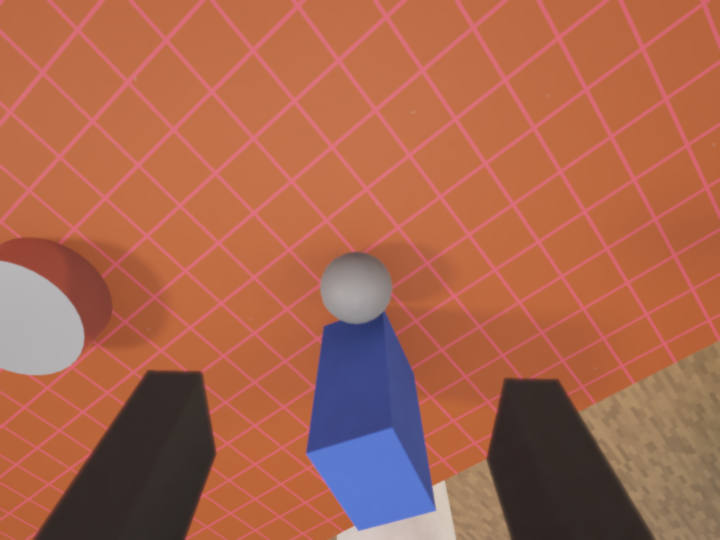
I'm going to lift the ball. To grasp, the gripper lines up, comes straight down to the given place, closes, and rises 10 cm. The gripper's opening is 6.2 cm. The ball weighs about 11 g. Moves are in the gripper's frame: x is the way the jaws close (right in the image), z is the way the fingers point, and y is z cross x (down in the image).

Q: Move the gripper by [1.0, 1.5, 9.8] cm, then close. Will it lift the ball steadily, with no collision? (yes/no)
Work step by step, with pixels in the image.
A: Open fingertips: [307, 272] and [449, 275]
Their height above the table: 1.8 cm
Way in: clear.
The fingers overlap it by 1.4 cm from their tips.
Width at the pads: 3.1 cm
Once gripped, the pads press on it about 10° from head-on.
Weight: about 11 g
Center of mass: [356, 287], 0.6 cm horizontally from the middle of where it's gripped
The pads can hold that.
Answer: yes

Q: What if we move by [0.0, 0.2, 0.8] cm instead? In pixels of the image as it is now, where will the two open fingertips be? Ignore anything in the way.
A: [223, 394] and [484, 399]

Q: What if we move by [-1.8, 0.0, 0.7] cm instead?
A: [142, 389] and [409, 394]

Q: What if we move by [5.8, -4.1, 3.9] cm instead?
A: [463, 186] and [702, 192]

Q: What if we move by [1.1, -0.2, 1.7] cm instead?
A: [276, 357] and [521, 362]

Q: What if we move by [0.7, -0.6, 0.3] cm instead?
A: [244, 384] and [526, 390]

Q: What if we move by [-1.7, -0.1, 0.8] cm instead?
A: [146, 382] and [411, 388]

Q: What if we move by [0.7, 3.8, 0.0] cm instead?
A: [255, 523] and [496, 528]
